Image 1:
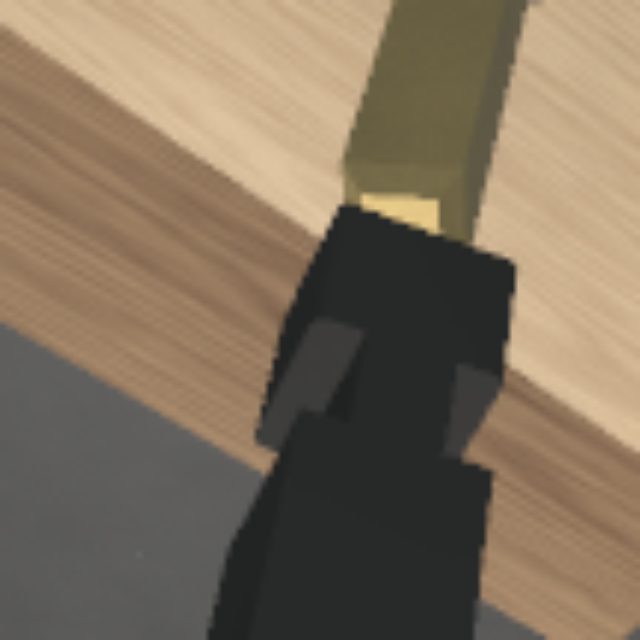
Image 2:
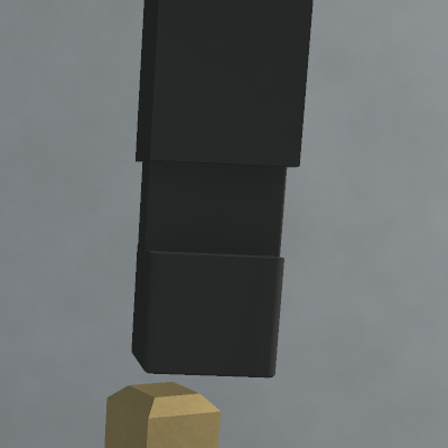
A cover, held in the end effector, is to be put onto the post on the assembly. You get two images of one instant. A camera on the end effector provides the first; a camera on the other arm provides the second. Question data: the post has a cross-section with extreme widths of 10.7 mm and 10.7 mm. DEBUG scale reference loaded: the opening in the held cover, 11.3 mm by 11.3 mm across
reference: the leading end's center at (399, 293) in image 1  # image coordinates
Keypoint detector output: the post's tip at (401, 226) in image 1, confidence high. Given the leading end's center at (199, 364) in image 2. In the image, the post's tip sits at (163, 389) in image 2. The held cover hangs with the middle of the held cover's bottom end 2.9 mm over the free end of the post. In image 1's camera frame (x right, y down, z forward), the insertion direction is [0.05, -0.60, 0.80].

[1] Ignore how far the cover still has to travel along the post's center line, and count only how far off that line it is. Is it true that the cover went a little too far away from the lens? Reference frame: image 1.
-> Yes
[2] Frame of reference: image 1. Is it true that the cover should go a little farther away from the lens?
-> No
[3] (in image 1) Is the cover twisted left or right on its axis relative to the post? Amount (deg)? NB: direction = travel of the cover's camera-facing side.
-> right, 23.6°
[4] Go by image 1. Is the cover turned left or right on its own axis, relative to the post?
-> right
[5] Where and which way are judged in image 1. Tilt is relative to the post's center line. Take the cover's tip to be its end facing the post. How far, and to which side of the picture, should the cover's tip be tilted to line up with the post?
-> 2.9° to the right
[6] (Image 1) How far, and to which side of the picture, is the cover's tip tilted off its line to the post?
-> 2.9° to the left
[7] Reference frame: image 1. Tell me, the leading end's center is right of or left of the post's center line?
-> right
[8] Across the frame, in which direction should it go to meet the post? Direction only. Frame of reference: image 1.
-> left
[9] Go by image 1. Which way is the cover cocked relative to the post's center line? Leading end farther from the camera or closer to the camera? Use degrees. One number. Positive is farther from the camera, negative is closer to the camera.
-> -0.9
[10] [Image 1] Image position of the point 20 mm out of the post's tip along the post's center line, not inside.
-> (359, 381)
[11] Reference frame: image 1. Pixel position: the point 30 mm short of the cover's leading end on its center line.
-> (350, 553)
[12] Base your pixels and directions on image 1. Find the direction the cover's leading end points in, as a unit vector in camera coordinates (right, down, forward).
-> [0.00, -0.62, 0.78]
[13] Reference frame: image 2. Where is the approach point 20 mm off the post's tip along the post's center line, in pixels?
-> (173, 232)
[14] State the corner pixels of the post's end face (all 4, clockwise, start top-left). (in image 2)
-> (128, 385), (172, 381), (200, 393), (154, 397)
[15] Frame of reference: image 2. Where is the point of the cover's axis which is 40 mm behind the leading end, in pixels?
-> (221, 45)
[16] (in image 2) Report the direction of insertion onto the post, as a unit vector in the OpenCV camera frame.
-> [-0.04, 0.97, 0.23]
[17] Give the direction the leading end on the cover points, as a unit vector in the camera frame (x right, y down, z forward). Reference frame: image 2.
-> [-0.05, 0.98, 0.18]
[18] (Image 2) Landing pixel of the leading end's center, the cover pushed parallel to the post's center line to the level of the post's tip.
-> (198, 386)
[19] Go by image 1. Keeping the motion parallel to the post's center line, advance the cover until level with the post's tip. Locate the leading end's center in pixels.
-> (404, 272)
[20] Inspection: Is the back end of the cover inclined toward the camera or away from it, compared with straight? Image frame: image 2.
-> The back end is inclined 3.1° away from the camera.
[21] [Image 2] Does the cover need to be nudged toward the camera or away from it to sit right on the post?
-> Toward it
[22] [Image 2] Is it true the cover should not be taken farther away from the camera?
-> Yes
